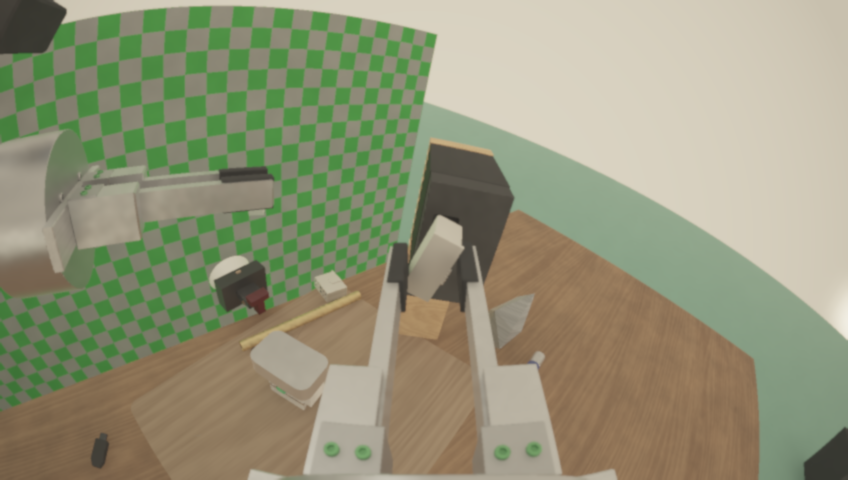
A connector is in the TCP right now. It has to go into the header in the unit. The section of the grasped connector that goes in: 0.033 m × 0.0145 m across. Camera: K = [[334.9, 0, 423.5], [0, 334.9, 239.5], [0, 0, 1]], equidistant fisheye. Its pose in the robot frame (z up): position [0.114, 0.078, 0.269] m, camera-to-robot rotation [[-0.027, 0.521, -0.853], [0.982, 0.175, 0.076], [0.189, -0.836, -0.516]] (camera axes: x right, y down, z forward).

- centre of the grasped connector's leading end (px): [435, 245]
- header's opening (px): [440, 240]
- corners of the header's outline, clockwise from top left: [434, 213], [460, 218], [446, 265], [422, 261]
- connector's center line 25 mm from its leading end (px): [431, 269]
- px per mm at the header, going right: 1.7
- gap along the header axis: 16.7 mm
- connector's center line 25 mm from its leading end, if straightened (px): [436, 274]
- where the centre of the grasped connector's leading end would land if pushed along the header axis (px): [435, 229]

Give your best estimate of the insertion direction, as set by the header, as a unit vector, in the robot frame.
[-1.00, -0.01, 0.00]

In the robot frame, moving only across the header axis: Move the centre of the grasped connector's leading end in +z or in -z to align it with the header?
-z

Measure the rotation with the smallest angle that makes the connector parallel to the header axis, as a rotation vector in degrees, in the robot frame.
[0, 4, 7]

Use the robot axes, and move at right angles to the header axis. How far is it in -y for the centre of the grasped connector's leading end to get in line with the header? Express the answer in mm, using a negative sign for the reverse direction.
-4.5

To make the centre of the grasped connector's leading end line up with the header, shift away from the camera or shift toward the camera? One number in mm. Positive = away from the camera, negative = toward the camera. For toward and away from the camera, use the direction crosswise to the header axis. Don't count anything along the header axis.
7.4

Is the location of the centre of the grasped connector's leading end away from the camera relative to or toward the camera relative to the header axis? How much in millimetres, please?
toward, 7.4 mm

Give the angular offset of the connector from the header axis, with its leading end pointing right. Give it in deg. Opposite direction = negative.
5

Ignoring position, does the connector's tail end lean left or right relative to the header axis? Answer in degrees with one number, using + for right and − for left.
-5

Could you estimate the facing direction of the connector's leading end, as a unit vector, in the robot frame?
[-0.99, 0.11, -0.08]

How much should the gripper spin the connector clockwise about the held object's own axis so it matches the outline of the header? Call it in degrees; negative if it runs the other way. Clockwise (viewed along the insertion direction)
-16

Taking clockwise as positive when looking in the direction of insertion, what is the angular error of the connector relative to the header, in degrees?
16°

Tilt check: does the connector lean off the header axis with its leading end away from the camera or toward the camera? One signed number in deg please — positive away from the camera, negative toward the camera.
6

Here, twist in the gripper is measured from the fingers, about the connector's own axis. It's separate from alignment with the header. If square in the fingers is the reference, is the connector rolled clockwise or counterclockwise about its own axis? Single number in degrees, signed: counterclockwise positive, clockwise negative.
-28
